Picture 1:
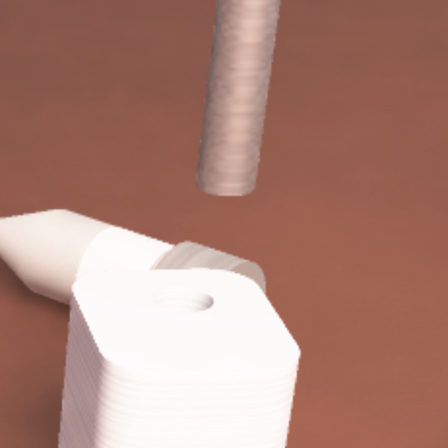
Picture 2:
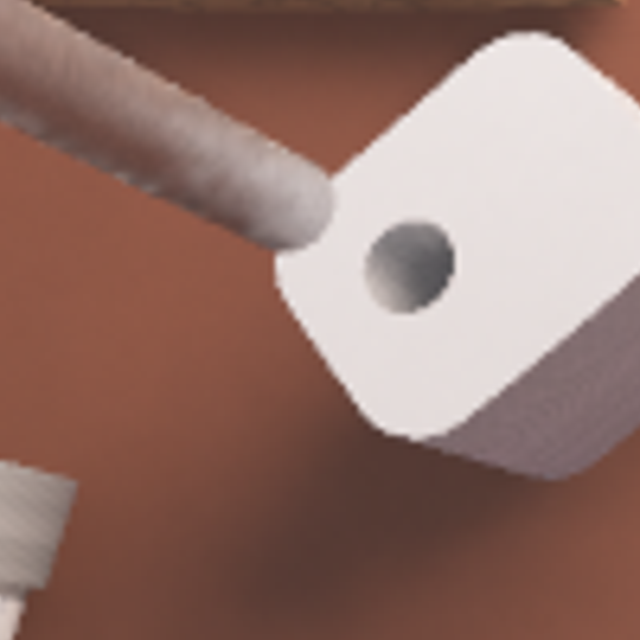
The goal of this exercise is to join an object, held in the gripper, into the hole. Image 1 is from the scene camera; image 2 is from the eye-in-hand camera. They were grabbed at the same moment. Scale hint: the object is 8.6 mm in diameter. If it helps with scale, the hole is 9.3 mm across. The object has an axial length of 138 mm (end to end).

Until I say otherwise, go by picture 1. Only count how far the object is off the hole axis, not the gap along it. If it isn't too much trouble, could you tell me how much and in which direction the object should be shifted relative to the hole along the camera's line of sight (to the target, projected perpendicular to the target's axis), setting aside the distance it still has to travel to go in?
3.2 mm toward the camera

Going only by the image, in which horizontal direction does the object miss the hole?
Rightward
